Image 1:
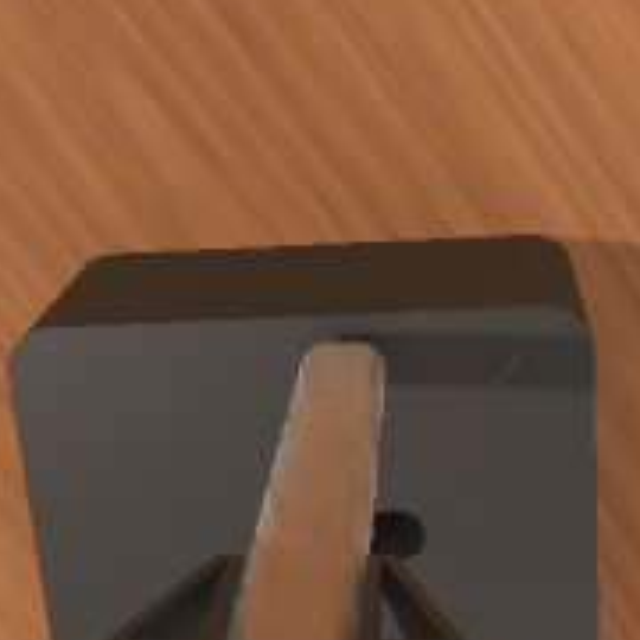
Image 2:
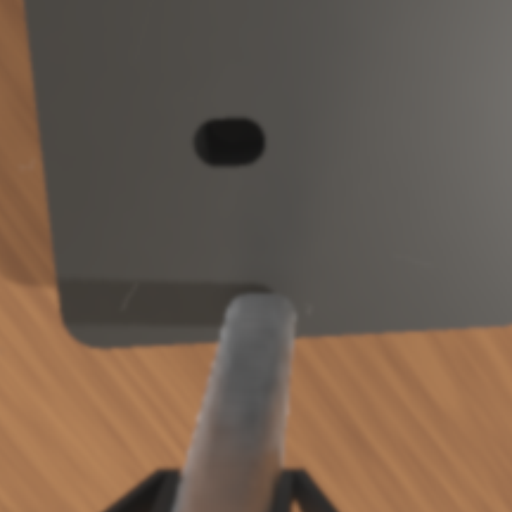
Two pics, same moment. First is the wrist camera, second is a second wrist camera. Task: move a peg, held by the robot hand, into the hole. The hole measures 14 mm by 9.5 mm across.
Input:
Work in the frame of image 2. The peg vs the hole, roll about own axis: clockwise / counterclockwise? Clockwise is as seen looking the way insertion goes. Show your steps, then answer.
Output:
Across its leading end, its midline runs from [227, 315] to [295, 315]
Matched to the hole, that would run from [227, 317] to [295, 314]
So it's rolled about 3° clockwise
So: Clockwise
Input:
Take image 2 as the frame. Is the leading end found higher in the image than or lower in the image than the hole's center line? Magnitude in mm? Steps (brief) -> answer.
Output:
Leading end at [261, 315], hole at [229, 142]
Gap along the axis ≈ 6.5 mm
Pushed straight in, it lands at [262, 306]
Its miss has a component of 164.5 px toward the bottom of the picture
Scale that way ≈ 5.01 px/mm
Offset = 164.5 / 5.01 = 32.8 mm
So: Lower, 32.8 mm
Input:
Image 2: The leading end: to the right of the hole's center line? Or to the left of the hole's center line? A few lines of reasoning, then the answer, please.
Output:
Leading end at [261, 315], hole at [229, 142]
Gap along the axis ≈ 6.5 mm
Pushed straight in, it lands at [262, 306]
Its miss has a component of 30.1 px right
Scale that way ≈ 5.11 px/mm
Offset = 30.1 / 5.11 = 5.9 mm
So: Right
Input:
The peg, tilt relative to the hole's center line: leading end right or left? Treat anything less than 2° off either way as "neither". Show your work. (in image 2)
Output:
Leading end at [261, 315]
50 mm back along its center line: [242, 419]
If it were straight, that would be at [248, 406]
The difference has a component of 6.2 px left
At about 6.58 px/mm, that's 6.2 / 6.58 = 0.9 mm
Its rear end leans asin(0.9 / 50) = 1° that way, so its leading end points right
So: neither
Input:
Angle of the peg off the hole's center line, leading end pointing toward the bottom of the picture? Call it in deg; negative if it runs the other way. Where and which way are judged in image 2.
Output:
-2
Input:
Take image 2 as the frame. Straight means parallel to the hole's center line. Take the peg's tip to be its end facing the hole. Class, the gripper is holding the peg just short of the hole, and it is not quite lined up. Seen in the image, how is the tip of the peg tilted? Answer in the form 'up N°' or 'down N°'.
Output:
up 2°
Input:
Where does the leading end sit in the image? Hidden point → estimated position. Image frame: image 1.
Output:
[343, 369]
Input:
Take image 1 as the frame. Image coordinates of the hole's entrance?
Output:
[384, 536]
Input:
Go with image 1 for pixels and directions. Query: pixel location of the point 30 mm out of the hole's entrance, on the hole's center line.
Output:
[374, 629]
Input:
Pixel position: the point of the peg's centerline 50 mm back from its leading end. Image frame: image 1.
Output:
[320, 496]
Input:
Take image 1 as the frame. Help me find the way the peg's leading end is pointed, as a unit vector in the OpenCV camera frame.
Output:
[0.00, -0.29, 0.96]
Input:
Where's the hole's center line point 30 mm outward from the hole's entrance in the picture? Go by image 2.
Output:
[217, 165]
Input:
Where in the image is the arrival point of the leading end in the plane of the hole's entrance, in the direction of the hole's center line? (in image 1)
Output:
[346, 355]
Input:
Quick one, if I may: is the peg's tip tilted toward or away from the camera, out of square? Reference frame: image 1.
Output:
Away
